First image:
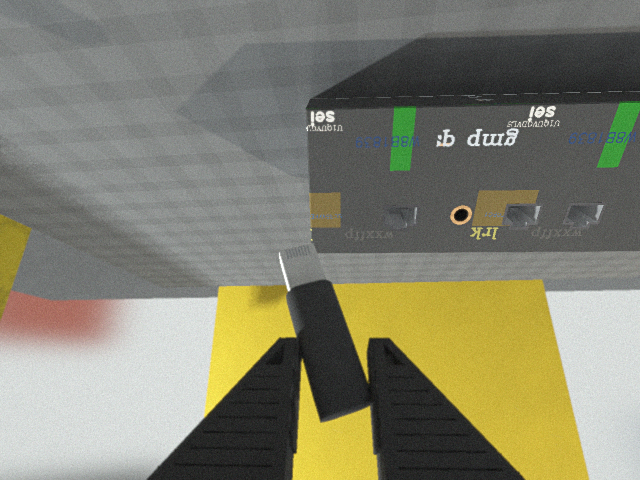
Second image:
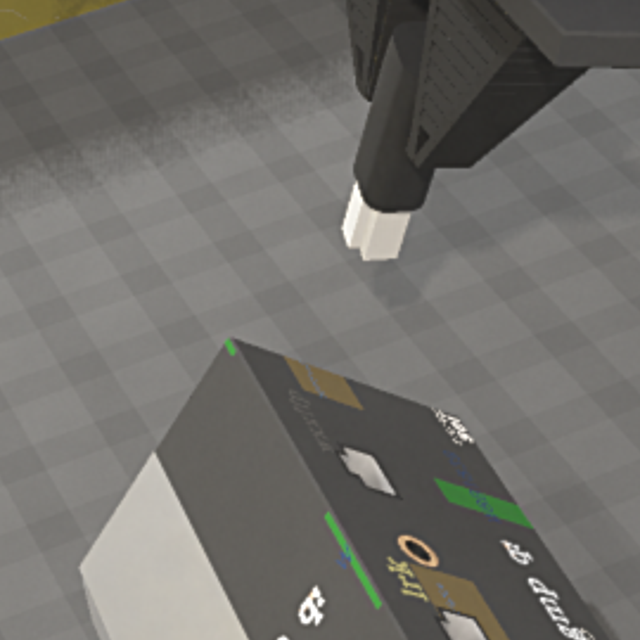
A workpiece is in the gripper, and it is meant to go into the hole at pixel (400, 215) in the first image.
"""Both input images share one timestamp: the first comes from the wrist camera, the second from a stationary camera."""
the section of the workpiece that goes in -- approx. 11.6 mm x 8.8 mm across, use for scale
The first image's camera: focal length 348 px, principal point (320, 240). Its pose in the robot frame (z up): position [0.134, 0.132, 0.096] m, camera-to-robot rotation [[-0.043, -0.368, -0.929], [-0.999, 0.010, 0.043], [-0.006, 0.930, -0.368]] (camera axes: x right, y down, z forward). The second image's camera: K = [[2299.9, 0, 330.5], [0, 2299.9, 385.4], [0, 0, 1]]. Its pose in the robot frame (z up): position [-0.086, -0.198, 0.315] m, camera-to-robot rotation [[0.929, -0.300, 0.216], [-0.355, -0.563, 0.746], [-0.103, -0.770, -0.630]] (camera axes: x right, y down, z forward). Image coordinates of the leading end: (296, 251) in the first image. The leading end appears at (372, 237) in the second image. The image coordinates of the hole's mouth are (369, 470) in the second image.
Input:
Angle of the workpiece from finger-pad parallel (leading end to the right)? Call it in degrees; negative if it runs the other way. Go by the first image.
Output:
-18
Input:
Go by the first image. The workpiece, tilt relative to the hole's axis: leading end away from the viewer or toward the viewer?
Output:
toward
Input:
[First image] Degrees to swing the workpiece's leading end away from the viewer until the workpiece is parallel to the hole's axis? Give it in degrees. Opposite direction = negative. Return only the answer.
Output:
+31
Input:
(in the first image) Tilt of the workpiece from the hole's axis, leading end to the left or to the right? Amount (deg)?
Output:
14 degrees left
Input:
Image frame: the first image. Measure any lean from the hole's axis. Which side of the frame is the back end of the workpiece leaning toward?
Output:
Right
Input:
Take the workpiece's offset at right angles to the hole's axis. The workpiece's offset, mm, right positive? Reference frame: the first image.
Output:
-39.1 mm
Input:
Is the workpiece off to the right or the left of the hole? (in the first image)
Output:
It's off to the left.
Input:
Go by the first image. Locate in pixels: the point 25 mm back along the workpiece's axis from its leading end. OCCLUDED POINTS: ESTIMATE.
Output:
(318, 320)
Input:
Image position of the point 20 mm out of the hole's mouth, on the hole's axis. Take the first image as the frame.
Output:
(410, 239)
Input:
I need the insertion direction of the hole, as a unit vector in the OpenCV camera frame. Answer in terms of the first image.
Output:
[0.03, -0.47, 0.88]
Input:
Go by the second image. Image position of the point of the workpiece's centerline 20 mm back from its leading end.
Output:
(394, 167)
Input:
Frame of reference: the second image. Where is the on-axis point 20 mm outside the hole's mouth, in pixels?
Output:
(427, 386)
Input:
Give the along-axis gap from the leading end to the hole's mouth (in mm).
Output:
28.2
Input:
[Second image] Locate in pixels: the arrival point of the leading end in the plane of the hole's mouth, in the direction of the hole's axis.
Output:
(296, 352)
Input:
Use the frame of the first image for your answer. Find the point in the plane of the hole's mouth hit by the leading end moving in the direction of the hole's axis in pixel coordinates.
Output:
(302, 216)
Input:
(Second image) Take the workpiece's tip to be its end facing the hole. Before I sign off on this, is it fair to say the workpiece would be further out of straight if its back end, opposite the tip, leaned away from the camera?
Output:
No
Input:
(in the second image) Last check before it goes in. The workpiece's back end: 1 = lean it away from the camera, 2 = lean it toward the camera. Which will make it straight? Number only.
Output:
1
